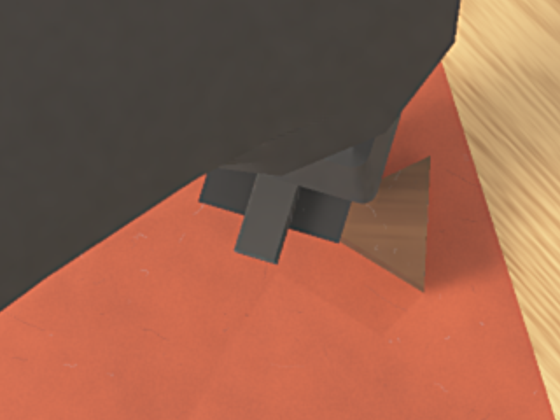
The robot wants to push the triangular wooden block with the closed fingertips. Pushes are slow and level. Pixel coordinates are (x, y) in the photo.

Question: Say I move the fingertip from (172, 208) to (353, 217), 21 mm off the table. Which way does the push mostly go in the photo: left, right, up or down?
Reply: right

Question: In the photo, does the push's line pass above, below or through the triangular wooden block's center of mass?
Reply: Through it

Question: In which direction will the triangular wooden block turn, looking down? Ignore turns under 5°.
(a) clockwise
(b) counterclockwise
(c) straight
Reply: c
